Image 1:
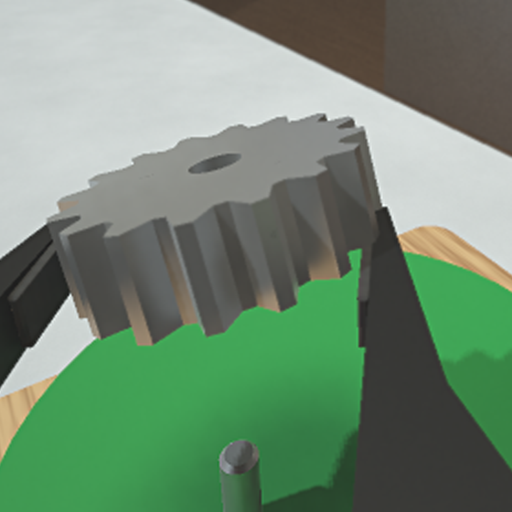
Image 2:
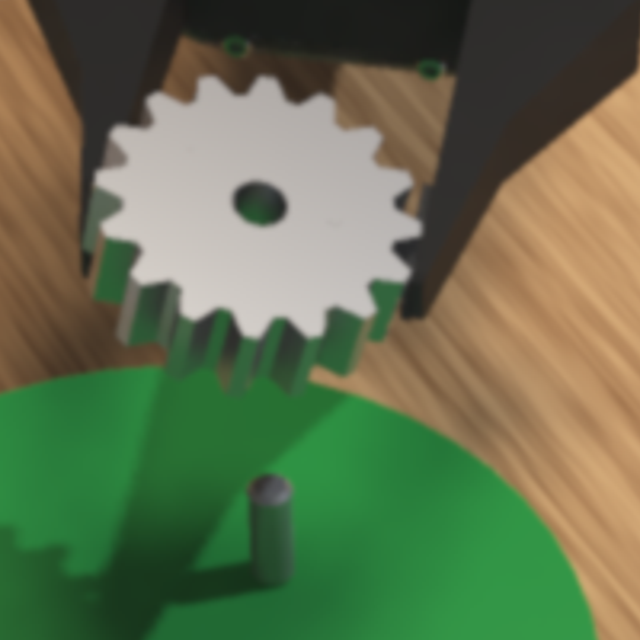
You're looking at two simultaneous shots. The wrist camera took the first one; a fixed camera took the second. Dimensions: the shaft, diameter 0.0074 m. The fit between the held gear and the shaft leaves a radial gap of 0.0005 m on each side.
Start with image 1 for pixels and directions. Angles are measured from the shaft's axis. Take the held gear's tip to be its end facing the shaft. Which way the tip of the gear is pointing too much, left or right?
It points too much to the right.
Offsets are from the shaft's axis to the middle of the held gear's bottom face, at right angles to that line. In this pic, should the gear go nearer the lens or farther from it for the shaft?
Farther
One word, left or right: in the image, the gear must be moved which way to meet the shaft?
left
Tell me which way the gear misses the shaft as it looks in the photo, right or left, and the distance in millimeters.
Right, 2 millimeters
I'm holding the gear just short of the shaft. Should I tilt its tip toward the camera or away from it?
Away from the camera.
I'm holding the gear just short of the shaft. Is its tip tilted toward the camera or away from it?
Toward the camera.
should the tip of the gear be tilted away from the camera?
yes
